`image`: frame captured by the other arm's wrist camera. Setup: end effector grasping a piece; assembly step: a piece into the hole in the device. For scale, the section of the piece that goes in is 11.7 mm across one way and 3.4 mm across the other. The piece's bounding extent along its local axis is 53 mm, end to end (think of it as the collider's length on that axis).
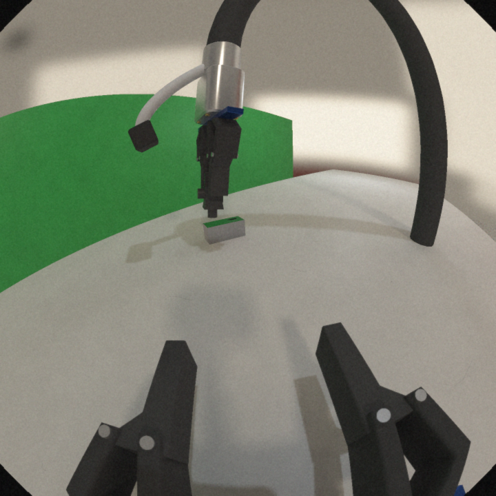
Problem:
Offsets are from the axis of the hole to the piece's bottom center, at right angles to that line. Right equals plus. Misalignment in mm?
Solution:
-23.9 mm
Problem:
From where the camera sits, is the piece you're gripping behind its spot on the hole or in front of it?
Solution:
In front
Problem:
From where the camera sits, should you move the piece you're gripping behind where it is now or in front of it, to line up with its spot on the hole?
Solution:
Behind
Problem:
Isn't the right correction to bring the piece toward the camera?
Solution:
No
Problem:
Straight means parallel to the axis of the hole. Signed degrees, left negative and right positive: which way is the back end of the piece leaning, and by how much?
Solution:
+6°
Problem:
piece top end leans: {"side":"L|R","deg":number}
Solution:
{"side":"R","deg":6}
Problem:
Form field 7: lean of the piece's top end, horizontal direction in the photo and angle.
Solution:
Right, 6°
